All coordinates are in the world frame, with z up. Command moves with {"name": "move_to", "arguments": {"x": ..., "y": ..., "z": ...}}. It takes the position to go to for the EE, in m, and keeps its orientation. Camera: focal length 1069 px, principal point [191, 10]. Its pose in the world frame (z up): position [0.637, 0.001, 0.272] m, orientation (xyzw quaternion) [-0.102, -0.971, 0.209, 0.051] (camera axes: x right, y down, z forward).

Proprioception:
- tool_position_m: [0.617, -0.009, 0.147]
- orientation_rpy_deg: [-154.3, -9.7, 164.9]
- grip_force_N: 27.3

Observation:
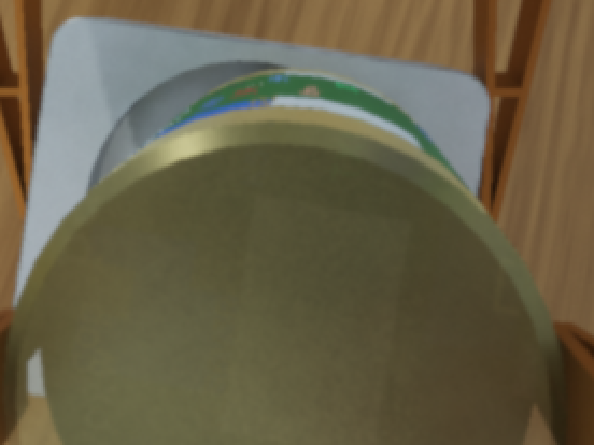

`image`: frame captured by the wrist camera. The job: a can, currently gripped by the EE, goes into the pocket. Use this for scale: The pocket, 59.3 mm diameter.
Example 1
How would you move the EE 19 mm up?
{"name": "move_to", "arguments": {"x": 0.617, "y": -0.009, "z": 0.166}}

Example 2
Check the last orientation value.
[-154.3, -9.7, 164.9]
